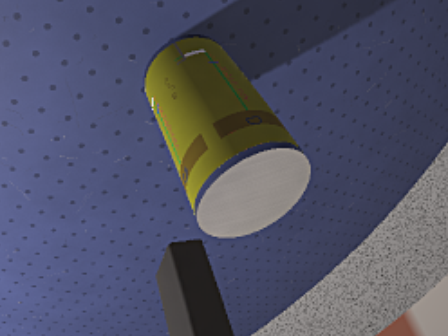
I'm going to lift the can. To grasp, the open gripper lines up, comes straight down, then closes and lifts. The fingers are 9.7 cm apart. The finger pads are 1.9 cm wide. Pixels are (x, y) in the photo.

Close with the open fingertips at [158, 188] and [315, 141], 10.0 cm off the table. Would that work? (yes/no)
yes
